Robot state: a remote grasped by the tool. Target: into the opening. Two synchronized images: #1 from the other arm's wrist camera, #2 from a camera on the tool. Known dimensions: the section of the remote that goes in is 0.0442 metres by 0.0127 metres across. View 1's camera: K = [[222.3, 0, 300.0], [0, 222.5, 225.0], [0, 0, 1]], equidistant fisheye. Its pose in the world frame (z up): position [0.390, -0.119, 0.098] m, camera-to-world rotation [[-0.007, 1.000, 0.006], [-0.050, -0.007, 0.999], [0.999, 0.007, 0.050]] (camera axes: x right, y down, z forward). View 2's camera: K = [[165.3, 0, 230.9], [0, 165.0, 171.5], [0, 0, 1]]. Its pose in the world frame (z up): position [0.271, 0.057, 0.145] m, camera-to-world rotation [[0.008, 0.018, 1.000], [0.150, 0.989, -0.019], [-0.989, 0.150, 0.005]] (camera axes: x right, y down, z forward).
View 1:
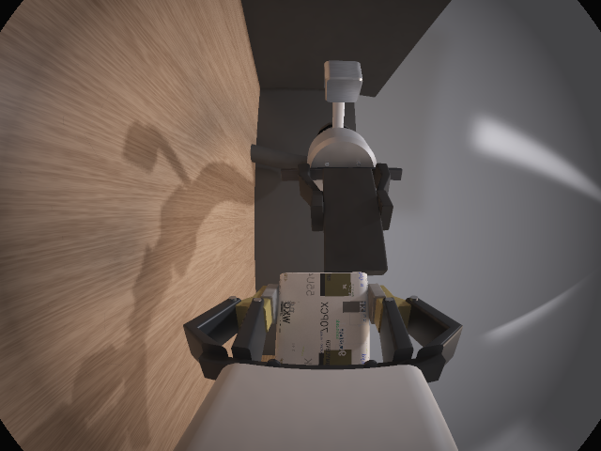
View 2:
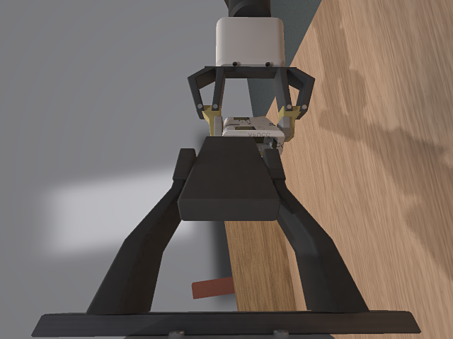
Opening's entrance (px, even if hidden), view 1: (324, 277)
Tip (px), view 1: (355, 273)
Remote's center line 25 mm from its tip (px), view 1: (353, 241)
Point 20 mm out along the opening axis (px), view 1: (323, 251)
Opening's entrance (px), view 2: (252, 144)
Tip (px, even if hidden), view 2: (229, 143)
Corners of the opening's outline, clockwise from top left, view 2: (228, 136), (278, 136), (275, 151), (228, 151)
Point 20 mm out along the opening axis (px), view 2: (255, 151)
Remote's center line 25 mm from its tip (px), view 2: (229, 153)
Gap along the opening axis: 2.0 mm
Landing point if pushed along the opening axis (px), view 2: (229, 142)
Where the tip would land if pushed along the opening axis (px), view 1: (355, 276)
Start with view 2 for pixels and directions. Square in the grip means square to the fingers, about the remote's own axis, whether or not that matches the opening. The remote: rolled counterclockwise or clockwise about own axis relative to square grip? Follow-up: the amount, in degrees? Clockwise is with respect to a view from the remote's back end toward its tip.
0°
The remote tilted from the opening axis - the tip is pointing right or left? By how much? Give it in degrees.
0°
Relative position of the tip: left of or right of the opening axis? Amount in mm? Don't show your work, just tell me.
21.1 mm left
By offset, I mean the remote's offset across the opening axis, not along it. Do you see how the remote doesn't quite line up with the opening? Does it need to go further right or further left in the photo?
It needs to go further right.
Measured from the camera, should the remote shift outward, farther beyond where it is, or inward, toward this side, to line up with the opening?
Outward
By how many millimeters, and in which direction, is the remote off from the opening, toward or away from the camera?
6.7 mm toward the camera
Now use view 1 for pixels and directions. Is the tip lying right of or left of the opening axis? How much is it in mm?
22.1 mm right
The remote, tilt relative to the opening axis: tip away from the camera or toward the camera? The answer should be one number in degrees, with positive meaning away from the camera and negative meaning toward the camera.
-1
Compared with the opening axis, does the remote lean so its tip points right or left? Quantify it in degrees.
0°
